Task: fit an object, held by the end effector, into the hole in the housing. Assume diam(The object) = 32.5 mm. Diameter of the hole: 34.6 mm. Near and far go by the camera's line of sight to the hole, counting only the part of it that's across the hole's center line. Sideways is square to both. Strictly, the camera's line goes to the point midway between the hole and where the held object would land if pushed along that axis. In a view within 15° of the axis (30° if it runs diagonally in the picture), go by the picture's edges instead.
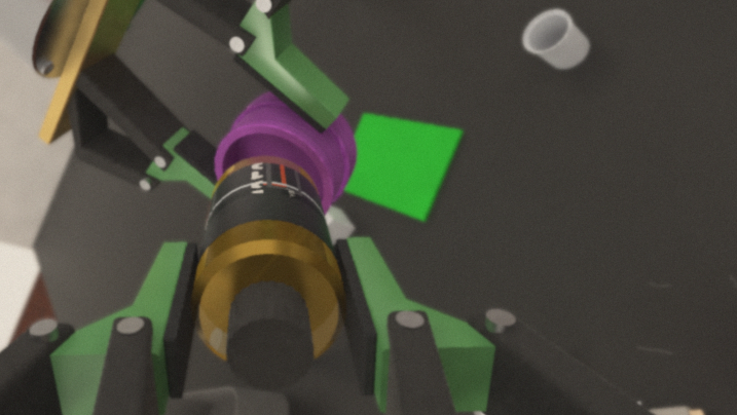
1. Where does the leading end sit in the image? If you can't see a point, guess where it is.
[265, 204]
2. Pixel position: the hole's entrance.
[271, 181]
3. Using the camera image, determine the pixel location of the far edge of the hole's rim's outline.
[249, 213]
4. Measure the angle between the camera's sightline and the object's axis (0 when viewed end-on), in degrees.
25
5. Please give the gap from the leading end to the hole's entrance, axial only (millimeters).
11
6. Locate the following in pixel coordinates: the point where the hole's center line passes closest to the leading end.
[256, 201]
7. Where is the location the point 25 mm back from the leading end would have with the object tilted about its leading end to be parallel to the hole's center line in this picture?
[228, 258]
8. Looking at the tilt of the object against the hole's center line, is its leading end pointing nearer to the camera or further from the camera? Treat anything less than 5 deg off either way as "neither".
Further
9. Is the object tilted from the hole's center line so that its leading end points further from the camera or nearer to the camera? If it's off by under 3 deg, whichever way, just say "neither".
Further
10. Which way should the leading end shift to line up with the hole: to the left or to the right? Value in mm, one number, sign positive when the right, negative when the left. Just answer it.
-3
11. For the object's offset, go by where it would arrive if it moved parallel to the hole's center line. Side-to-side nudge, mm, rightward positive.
-3 mm
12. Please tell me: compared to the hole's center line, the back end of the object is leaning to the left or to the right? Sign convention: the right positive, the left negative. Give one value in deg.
14
